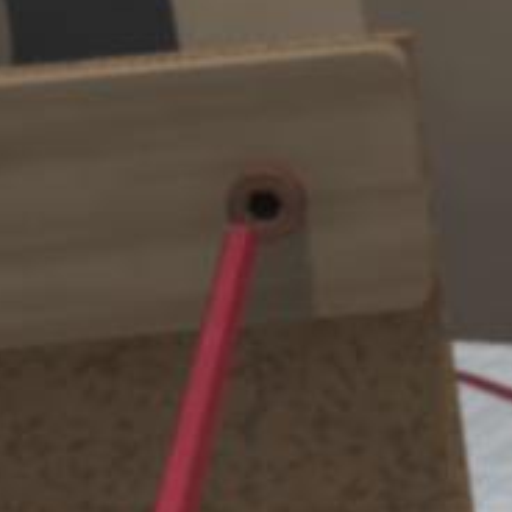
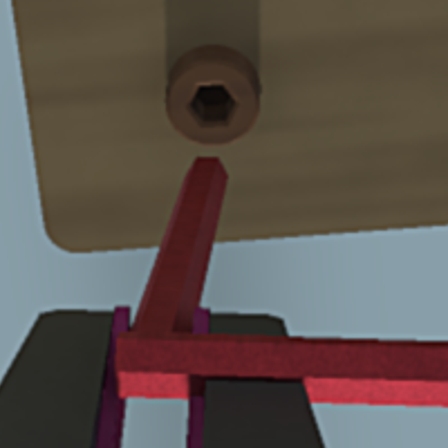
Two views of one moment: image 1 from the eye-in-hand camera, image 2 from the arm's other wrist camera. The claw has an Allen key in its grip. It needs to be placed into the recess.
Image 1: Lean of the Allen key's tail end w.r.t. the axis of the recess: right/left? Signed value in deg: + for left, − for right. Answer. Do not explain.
-1
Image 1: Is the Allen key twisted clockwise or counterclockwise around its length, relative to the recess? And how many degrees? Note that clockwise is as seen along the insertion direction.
clockwise, 6 degrees
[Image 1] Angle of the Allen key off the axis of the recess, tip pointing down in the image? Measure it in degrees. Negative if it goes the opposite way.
-16
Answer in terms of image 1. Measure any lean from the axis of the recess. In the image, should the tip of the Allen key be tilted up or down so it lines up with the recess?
down
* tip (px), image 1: [242, 237]
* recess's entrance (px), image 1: [263, 207]
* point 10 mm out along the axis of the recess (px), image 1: [251, 224]
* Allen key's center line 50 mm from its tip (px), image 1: [177, 495]
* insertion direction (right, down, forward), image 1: [-0.07, -0.34, 0.94]
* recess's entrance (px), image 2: [212, 104]
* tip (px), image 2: [207, 174]
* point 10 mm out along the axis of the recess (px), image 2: [210, 142]
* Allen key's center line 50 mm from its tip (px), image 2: [179, 270]
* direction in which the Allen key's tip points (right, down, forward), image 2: [0.02, -0.19, 0.98]
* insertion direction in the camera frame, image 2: [0.00, -0.45, 0.89]
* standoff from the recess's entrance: 17 mm
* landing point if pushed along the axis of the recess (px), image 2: [211, 106]
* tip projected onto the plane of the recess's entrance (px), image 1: [264, 206]
